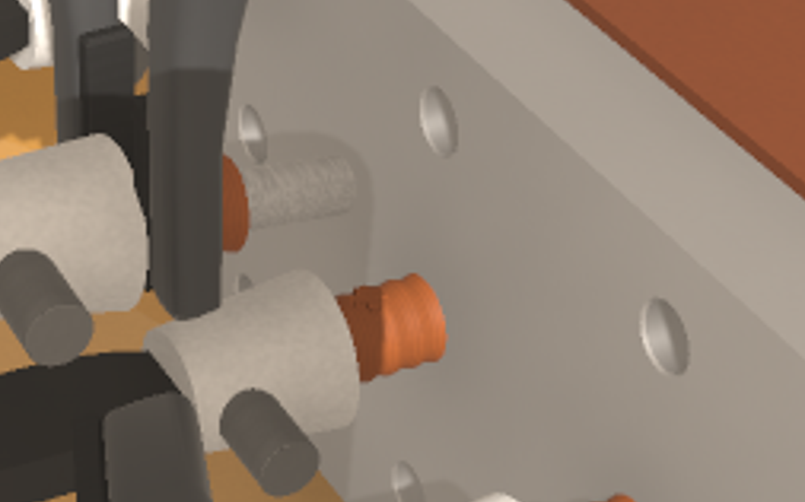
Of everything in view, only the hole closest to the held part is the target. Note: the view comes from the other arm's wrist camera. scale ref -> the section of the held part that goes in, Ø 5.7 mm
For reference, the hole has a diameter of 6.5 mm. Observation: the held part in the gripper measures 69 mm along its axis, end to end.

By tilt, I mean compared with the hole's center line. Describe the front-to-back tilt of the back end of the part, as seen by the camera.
Leaning toward the camera

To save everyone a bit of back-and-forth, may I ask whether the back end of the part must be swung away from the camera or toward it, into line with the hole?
Away

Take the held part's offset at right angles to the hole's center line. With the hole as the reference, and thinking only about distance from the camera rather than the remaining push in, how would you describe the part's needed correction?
Closer to the camera

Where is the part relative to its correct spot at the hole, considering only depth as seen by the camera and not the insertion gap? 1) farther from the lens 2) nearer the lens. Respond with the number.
1

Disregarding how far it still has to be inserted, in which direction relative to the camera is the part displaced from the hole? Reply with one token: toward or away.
away

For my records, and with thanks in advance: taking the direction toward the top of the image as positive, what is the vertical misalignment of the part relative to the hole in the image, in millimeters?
-3 mm

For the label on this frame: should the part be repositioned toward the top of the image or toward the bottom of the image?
Top

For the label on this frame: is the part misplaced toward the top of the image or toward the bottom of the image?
Bottom

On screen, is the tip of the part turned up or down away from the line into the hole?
down

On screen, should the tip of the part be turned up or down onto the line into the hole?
up
